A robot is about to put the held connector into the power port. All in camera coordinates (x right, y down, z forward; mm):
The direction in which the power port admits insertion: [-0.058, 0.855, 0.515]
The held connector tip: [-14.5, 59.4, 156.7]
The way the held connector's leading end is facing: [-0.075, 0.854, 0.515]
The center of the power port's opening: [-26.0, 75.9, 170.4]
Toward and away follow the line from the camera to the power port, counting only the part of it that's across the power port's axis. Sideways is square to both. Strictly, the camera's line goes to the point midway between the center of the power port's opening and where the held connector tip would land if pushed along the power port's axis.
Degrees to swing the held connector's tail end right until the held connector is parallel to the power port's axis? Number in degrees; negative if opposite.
-1

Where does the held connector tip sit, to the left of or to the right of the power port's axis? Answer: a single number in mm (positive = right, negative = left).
9.8

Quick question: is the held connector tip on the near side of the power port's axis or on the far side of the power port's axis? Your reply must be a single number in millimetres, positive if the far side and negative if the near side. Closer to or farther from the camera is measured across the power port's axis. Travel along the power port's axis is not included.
-4.4
